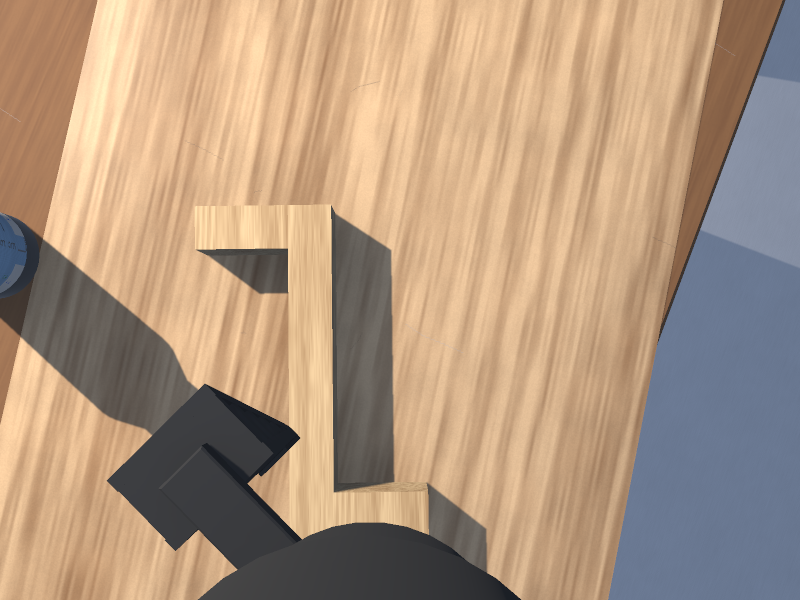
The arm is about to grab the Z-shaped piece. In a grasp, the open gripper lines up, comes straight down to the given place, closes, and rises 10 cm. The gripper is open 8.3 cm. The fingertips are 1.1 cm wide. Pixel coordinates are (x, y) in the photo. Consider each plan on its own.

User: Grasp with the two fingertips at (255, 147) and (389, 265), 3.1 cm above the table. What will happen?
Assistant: The fingers miss it, and close on air.

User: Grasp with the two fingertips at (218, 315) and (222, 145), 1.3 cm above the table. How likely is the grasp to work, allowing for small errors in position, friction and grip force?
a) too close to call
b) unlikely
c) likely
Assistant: c

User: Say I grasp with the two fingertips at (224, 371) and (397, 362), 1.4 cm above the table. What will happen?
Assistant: It's held firmly, and lifts cleanly.

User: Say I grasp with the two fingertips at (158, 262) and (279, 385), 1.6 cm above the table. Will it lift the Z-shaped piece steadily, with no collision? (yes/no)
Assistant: no

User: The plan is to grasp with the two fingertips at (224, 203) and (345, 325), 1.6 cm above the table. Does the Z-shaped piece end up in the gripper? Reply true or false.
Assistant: false

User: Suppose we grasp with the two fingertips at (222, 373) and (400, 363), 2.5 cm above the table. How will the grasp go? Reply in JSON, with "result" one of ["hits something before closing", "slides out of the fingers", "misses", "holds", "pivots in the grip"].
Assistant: {"result": "holds"}
